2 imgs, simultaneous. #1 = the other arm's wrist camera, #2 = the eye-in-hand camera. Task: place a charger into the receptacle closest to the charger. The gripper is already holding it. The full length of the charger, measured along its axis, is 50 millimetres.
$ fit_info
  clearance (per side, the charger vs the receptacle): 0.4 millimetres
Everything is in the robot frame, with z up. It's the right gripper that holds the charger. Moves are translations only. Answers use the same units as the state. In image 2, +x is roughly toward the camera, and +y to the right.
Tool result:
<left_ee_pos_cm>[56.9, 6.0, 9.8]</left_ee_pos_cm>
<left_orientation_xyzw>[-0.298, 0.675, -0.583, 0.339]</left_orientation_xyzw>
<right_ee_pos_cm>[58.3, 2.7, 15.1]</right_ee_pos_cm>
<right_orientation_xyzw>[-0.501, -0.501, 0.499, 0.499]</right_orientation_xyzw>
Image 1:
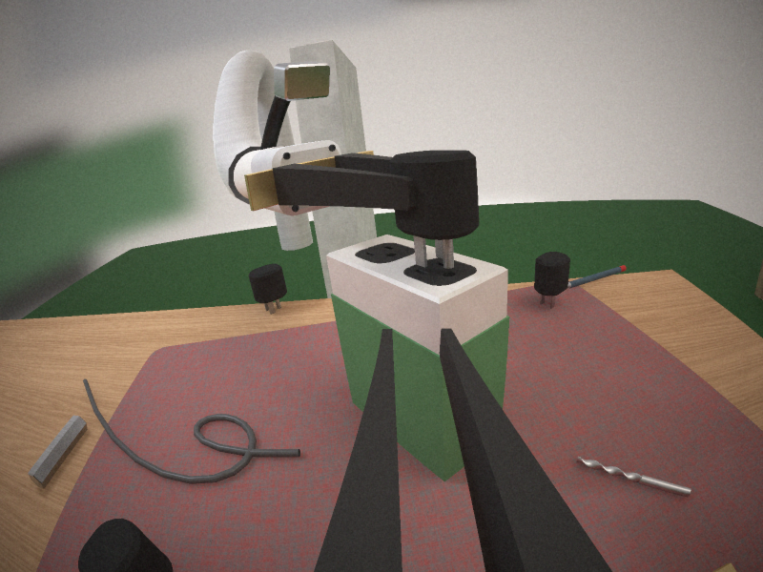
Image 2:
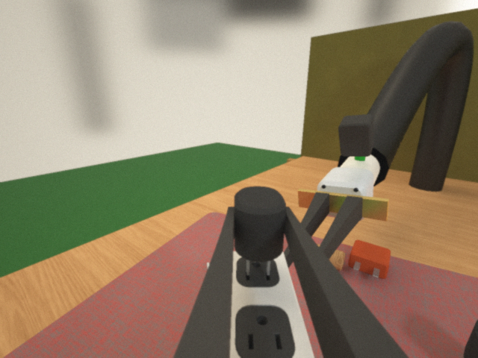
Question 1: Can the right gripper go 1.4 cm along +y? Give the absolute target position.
[58.3, 4.1, 15.1]
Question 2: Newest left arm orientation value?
[-0.298, 0.675, -0.583, 0.339]
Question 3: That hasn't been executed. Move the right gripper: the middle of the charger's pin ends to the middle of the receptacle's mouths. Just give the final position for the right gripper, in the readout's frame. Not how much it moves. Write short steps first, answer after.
Now at [58.3, 2.7, 15.1]
Move by [0.0, 0.0, -0.3]
x: 58.3 + 0.0 = 58.3
y: 2.7 + 0.0 = 2.7
z: 15.1 - 0.3 = 14.8
Answer: [58.3, 2.7, 14.8]
